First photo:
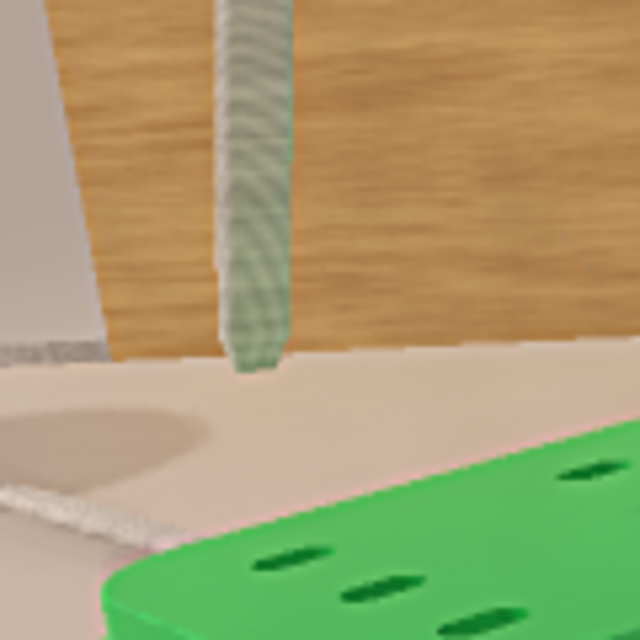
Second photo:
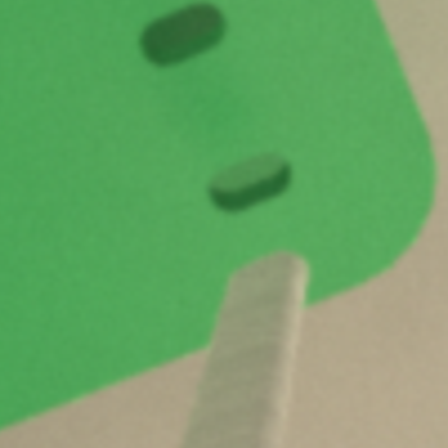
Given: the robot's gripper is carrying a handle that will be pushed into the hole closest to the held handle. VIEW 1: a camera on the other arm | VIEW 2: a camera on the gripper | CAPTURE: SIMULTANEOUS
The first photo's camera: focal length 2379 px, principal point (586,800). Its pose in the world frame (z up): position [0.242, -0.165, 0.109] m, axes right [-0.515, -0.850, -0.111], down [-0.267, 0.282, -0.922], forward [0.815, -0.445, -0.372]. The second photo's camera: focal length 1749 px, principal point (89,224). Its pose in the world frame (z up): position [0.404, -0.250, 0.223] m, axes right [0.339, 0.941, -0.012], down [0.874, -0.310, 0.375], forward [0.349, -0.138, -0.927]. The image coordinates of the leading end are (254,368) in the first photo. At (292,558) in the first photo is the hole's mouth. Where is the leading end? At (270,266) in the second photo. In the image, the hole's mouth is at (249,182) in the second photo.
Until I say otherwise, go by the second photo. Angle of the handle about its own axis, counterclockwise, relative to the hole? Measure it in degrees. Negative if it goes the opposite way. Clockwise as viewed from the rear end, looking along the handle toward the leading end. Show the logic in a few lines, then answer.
Across its leading end, its midline runs from (248,275) to (292,258)
Matched to the hole, that would run from (248,275) to (292,258)
So it's rolled about 0°
Answer: 0

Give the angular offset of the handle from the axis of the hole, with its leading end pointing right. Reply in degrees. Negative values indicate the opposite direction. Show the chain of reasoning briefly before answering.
Leading end at (270,266)
30 mm back along its center line: (246,373)
If it were straight, that would be at (300,408)
The difference has a component of 45.1 px left
At about 11.92 px/mm, that's 45.1 / 11.92 = 3.8 mm
Its rear end leans asin(3.8 / 30) = 7° that way, so its leading end points right
Answer: 7

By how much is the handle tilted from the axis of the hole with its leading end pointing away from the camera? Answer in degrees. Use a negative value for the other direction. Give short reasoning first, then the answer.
Leading end at (270,266)
30 mm back along its center line: (246,373)
If it were straight, that would be at (300,408)
The difference has a component of 41.7 px closer to the camera
At about 10.56 px/mm, that's 41.7 / 10.56 = 3.9 mm
Its rear end leans asin(3.9 / 30) = 7° that way, so its leading end points farther from the camera
Answer: 7
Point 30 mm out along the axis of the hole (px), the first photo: (246,277)
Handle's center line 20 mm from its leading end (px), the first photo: (254,175)
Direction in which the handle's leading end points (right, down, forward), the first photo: [-0.06, 0.90, 0.44]
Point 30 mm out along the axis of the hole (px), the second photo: (272,294)
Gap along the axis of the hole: 20.4 mm
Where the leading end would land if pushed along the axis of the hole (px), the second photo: (254,193)
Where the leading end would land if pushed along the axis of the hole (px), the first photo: (285,556)
